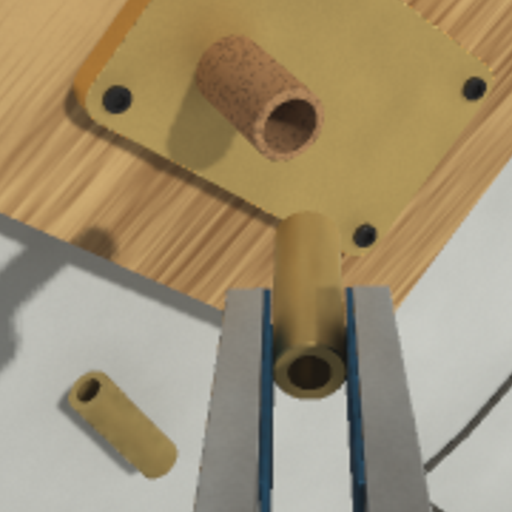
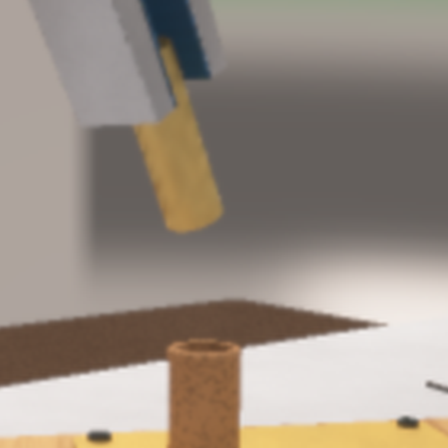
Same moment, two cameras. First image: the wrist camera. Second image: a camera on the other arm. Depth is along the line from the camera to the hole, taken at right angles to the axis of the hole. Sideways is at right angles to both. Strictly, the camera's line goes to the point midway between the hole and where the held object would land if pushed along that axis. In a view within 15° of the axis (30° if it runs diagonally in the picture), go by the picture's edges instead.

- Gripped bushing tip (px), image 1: (307, 238)
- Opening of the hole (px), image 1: (290, 126)
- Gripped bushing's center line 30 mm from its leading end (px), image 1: (309, 367)
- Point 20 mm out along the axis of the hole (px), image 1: (350, 182)
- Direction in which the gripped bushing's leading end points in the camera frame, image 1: [0.00, -0.50, 0.86]
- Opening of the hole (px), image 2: (205, 347)
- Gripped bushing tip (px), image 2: (194, 216)
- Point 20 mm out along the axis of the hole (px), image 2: (207, 238)
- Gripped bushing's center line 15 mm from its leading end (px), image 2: (169, 138)
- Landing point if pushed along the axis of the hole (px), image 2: (192, 358)
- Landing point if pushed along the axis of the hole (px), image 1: (236, 163)
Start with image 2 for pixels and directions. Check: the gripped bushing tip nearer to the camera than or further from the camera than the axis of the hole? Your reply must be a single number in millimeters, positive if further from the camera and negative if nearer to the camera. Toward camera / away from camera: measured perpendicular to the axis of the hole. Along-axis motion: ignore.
-10.9
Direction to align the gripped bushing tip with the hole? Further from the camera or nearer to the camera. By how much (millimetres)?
Further, 10.9 mm
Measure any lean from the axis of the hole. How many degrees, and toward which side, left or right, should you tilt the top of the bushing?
16 degrees, right
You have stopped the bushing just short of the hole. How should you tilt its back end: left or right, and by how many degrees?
Right, 16°
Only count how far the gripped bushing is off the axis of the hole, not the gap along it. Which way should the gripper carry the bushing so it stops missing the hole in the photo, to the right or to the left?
It should carry it to the right.
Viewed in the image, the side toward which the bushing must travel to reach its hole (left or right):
Right
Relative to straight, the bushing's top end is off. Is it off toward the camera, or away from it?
toward
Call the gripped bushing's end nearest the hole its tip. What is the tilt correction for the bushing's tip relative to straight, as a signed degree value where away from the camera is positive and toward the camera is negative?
-23°
